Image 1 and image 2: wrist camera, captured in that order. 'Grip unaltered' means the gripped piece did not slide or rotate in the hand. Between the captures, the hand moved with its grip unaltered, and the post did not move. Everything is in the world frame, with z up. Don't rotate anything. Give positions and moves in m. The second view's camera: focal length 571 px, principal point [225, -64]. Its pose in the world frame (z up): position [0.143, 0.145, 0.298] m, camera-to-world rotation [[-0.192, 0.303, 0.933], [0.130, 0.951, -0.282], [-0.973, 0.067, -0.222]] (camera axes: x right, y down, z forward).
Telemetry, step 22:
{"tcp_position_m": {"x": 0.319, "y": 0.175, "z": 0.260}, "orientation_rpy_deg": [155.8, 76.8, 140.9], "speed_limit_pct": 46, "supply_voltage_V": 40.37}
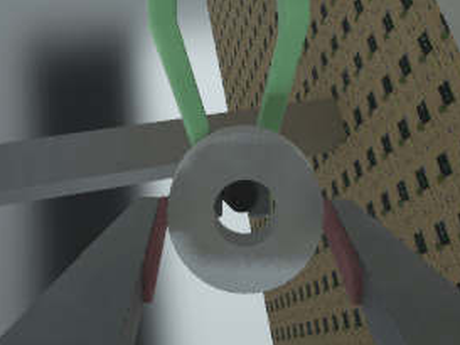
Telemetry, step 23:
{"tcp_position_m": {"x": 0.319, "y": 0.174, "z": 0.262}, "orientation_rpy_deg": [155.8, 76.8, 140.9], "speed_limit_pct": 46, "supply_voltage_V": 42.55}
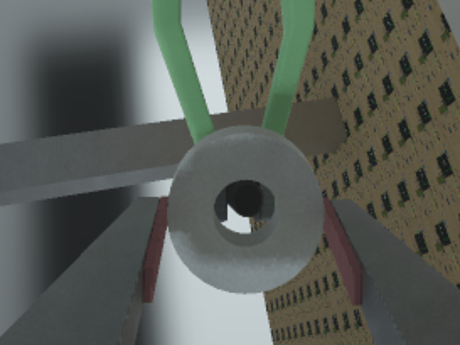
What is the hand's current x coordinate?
0.319 m
